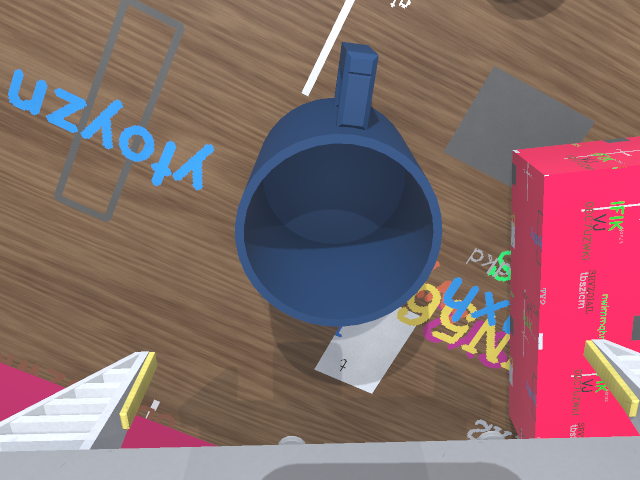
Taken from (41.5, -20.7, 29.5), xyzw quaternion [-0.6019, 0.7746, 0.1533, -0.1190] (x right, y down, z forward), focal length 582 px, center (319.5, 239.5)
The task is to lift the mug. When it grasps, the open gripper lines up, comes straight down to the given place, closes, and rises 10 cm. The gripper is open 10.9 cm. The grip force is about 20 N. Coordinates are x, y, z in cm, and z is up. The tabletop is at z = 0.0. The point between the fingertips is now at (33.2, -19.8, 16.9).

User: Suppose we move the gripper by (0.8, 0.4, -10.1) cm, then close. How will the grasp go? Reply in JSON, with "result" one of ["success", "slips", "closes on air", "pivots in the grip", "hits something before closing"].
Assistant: {"result": "success"}

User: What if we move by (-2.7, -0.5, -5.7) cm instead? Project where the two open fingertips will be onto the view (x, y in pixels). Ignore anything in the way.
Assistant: (237, 328) and (538, 320)

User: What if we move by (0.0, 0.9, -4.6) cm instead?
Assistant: (165, 285) and (495, 276)

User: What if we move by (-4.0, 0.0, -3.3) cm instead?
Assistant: (224, 399) and (551, 391)
